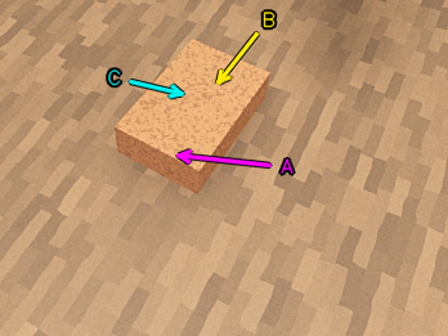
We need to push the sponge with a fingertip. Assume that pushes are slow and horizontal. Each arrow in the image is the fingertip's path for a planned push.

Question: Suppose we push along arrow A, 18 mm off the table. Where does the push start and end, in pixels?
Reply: From (269, 165) to (179, 155)

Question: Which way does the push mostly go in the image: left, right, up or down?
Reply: left

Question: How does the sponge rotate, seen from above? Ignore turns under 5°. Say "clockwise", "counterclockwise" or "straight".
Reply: clockwise
